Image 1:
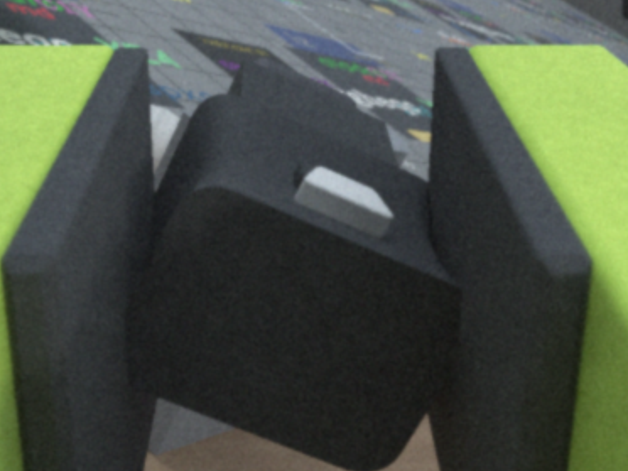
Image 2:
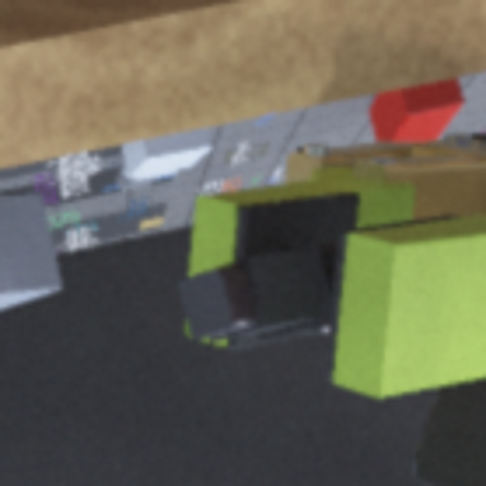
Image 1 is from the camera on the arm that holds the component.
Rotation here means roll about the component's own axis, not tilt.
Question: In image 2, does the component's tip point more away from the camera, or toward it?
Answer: Toward

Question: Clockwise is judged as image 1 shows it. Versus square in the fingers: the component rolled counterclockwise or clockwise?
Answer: Clockwise
